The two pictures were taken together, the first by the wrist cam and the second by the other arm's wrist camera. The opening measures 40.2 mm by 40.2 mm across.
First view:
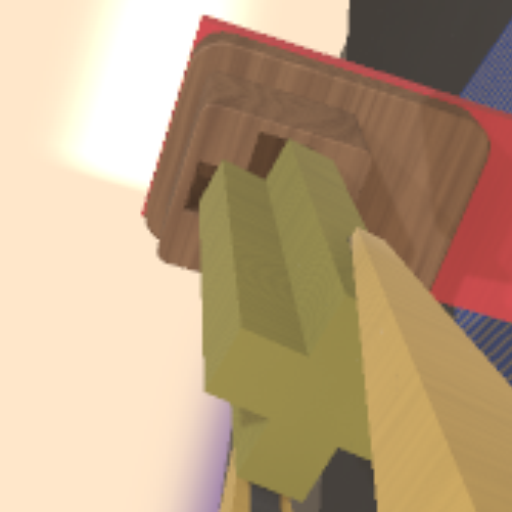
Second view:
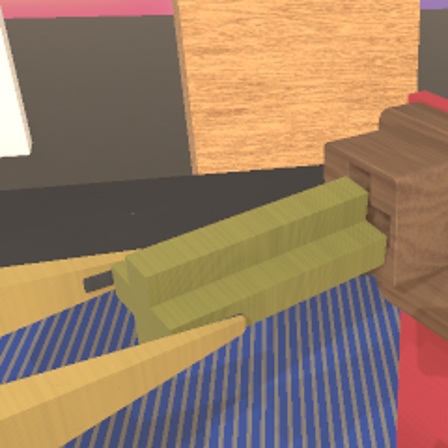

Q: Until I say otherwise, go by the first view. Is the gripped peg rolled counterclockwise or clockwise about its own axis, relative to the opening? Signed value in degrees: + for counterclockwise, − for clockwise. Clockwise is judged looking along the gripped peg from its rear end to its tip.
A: -10
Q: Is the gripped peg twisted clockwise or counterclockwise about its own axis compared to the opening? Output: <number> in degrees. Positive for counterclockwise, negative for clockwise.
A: -10
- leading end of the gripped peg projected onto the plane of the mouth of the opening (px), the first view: (275, 207)
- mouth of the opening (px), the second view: (358, 215)
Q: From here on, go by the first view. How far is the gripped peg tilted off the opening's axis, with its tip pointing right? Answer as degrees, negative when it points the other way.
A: -4
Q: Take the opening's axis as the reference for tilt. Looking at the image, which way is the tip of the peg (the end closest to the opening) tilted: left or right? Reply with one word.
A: left
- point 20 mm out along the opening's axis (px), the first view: (264, 238)
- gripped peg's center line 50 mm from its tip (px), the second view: (248, 268)
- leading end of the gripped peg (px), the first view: (275, 211)
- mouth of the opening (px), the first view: (263, 208)
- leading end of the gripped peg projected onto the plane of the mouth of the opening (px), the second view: (360, 223)
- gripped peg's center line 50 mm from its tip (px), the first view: (296, 294)
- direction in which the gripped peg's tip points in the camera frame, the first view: [-0.10, -0.32, 0.94]
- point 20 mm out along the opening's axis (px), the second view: (317, 228)
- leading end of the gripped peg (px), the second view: (353, 225)
